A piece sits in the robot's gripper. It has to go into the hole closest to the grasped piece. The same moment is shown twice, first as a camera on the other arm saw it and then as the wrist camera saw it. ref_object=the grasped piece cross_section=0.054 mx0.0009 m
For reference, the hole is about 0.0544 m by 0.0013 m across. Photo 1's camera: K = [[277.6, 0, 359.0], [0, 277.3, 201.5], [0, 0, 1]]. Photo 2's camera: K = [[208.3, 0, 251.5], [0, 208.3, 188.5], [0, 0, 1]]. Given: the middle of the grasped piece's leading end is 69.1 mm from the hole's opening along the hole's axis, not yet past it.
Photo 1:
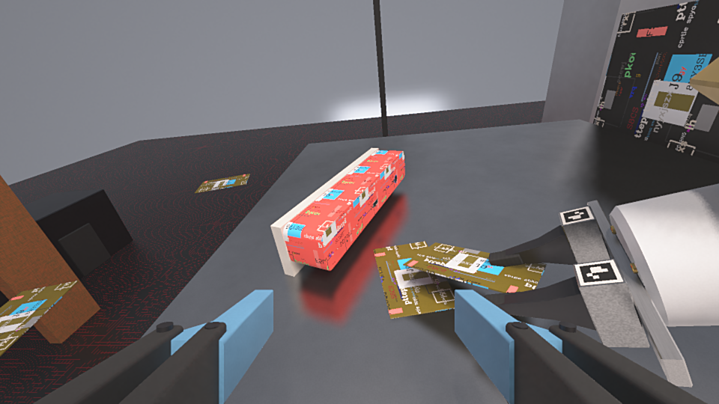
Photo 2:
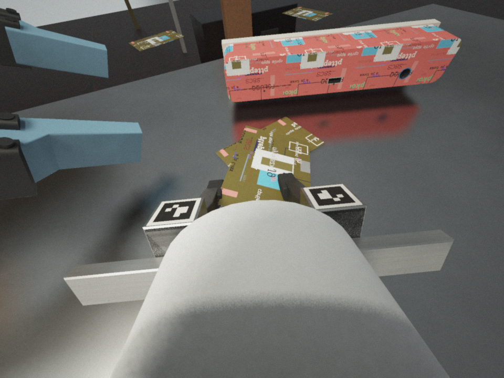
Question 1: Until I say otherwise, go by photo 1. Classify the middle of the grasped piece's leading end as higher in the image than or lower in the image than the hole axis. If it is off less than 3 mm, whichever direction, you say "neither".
neither

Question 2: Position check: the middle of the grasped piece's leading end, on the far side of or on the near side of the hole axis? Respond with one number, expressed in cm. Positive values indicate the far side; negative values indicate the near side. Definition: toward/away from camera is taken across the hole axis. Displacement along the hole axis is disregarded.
+0.46

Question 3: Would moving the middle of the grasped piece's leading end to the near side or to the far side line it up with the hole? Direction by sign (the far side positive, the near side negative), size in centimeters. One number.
-0.46

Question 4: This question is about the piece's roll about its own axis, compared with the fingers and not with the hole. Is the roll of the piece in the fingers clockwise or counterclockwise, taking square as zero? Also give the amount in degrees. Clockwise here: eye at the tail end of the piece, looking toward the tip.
Clockwise, 14.5°

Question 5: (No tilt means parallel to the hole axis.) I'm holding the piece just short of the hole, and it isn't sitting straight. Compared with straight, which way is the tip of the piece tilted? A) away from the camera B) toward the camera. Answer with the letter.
A

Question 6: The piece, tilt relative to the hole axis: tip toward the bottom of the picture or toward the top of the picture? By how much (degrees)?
Up, 2.2°

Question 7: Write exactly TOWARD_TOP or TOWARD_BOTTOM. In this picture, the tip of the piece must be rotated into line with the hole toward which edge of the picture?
TOWARD_BOTTOM

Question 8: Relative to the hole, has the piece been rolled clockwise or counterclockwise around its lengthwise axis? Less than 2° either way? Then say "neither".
Clockwise

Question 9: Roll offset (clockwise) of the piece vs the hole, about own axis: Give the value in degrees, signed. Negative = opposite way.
+13.5
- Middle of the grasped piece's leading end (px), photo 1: (420, 252)
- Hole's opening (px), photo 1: (346, 237)
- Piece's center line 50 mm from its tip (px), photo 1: (481, 266)
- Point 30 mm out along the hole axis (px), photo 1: (376, 243)
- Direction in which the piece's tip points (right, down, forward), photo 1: [-0.74, -0.08, 0.66]
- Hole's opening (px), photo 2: (264, 87)
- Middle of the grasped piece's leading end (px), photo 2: (277, 134)
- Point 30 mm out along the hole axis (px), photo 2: (267, 103)
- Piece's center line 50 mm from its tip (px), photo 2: (270, 173)
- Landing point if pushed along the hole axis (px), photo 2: (267, 90)
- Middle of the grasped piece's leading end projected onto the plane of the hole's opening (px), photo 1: (348, 239)

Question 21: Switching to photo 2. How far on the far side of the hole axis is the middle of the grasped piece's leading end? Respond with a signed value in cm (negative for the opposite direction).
+0.43

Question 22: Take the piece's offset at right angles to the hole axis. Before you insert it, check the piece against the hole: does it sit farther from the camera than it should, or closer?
Farther
